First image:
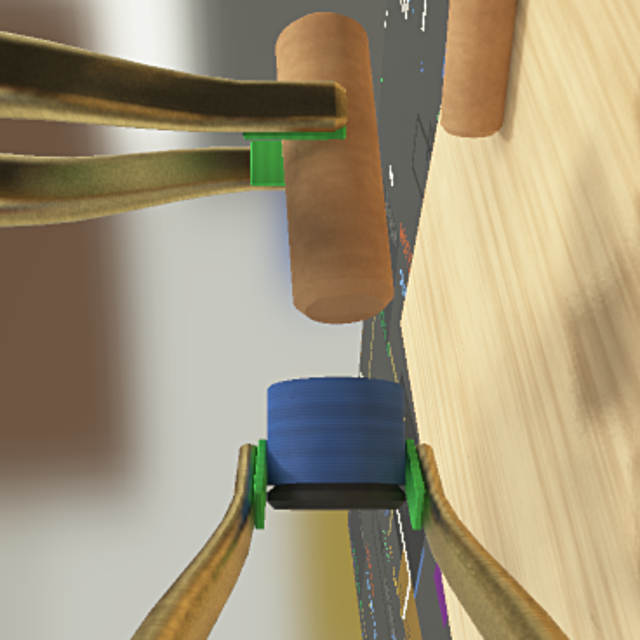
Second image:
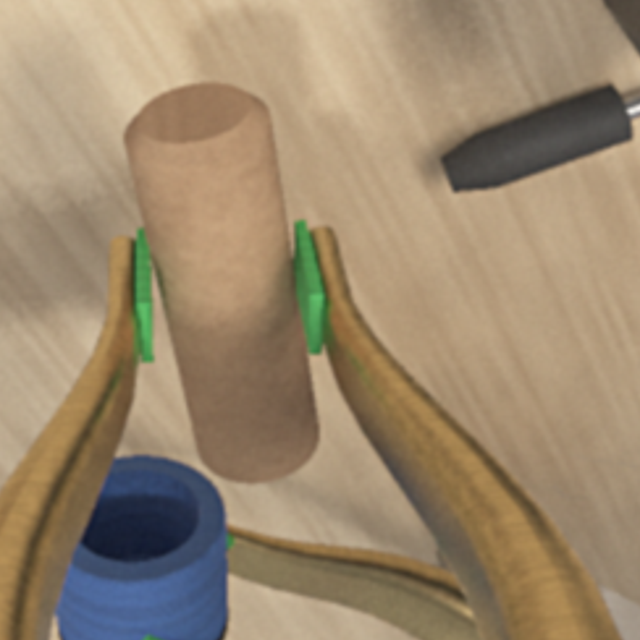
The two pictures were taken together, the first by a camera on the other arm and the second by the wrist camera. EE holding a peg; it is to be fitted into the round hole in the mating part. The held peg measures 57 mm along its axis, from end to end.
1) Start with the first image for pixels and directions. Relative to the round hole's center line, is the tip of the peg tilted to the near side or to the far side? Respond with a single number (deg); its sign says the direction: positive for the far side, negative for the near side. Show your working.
Tip at [344, 309]
50 mm back along its center line: [323, 68]
If it were straight, that would be at [342, 45]
The difference has a component of 19.8 px to the far side
At about 2.93 px/mm, that's 19.8 / 2.93 = 6.8 mm
Its rear end leans asin(6.8 / 50) = 8° that way, so its tip points to the near side
Answer: -8
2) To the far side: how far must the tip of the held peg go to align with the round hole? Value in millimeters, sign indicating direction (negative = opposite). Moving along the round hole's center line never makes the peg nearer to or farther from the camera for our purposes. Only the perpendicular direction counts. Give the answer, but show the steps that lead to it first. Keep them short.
The first image: tip at [344, 309], round hole at [335, 388]
The second image: tip at [259, 446], round hole at [135, 514]
Let g be the gap along the axis, d the offset away from the first image's camera, and s the offset to the right in the first image
s ≈ 1.8 mm
In the first image it looks 13.9 mm out along the axis: 0.99 g - 0.16 d = 13.9
In the second image it looks 18.8 mm across the axis (right is positive): -1.0 d + 0.1 s = 18.8
Solving: g = 11.0 mm, d = -18.6 mm
Answer: +18.6
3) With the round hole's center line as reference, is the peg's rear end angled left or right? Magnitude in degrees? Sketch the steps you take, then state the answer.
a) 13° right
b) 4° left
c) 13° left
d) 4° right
Tip at [344, 309]
50 mm back along its center line: [323, 68]
If it were straight, that would be at [342, 45]
The difference has a component of 19.3 px left
At about 5.29 px/mm, that's 19.3 / 5.29 = 3.6 mm
Its rear end leans asin(3.6 / 50) = 4° that way, so its tip points right
Answer: b
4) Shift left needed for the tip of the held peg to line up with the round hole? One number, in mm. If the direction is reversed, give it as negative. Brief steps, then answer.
Tip at [344, 309], round hole at [335, 388]
Gap along the axis ≈ 11.1 mm
Pushed straight in, it lands at [344, 371]
Its miss has a component of 9.4 px right
Scale that way ≈ 5.34 px/mm
Offset = 9.4 / 5.34 = 1.8 mm
Answer: +1.8
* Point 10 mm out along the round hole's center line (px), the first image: [335, 338]
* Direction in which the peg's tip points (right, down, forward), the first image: [0.07, 0.96, -0.26]
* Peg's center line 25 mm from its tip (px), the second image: [233, 315]
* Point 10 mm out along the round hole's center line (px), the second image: [131, 463]
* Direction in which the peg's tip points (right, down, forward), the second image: [0.18, 0.81, 0.56]
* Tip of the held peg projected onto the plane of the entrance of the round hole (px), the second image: [260, 503]
